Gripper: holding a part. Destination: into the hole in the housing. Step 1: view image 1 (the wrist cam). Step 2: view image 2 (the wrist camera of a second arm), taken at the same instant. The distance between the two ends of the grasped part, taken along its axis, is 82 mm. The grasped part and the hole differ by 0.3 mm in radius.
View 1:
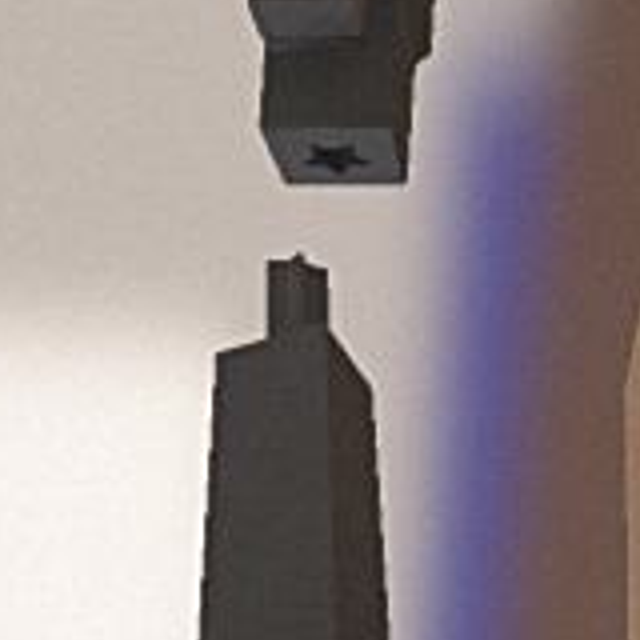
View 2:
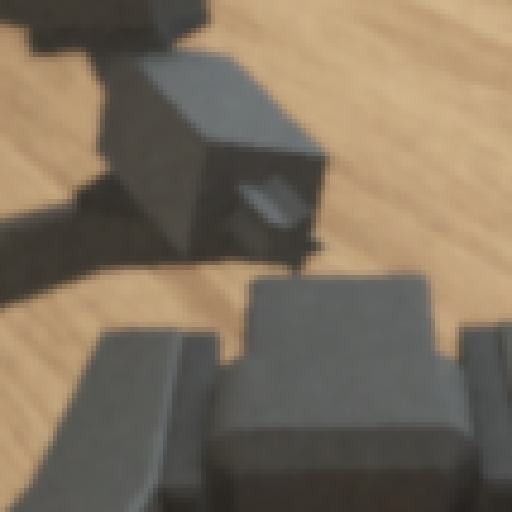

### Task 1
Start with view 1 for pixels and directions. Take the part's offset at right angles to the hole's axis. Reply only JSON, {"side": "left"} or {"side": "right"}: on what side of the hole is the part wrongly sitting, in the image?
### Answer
{"side": "left"}

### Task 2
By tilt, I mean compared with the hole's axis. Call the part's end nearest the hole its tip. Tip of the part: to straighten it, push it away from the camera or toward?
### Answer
Toward

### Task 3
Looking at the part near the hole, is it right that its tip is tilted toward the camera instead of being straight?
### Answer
No

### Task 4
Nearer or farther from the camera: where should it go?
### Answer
farther

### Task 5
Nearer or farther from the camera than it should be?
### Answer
nearer

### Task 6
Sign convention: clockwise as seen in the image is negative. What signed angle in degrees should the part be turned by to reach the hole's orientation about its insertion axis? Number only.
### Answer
-15

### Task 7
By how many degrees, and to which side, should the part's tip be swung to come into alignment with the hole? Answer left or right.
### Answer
4 degrees, right

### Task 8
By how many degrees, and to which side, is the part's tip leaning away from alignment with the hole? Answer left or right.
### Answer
4 degrees, left

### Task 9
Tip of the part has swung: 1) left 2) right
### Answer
1
